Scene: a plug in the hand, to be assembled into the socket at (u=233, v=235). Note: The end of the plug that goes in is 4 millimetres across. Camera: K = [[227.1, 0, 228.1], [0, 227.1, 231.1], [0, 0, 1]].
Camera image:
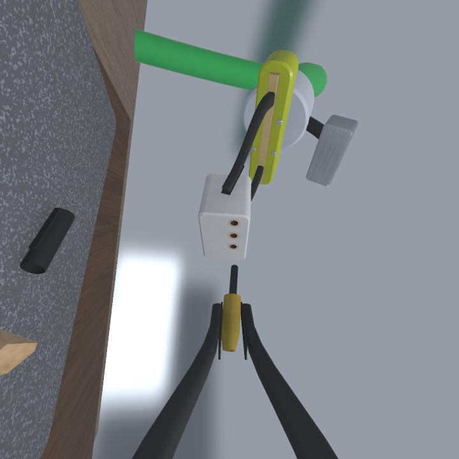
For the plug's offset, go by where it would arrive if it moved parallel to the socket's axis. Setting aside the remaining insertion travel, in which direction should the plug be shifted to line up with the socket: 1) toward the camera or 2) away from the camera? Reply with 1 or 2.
2
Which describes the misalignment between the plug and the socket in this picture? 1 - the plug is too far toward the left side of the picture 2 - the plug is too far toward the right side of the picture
2
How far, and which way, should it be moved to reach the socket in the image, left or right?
1.9 mm left
